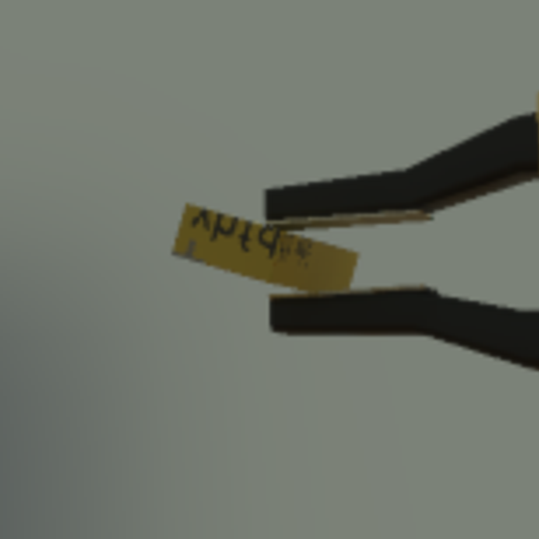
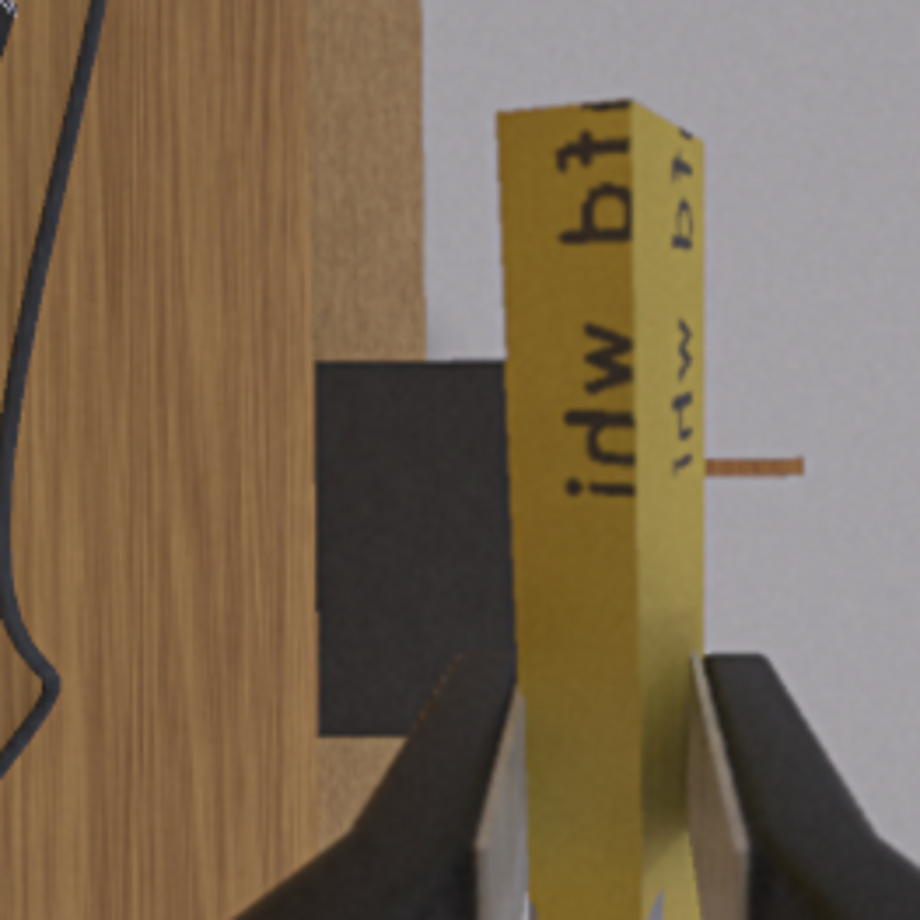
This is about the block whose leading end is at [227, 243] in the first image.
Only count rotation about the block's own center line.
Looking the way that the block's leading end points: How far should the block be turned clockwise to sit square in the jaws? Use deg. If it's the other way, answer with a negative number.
+20
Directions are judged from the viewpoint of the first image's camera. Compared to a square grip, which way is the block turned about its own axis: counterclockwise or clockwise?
clockwise
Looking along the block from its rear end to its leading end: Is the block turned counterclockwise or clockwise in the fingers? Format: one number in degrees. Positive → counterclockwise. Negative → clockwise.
+20
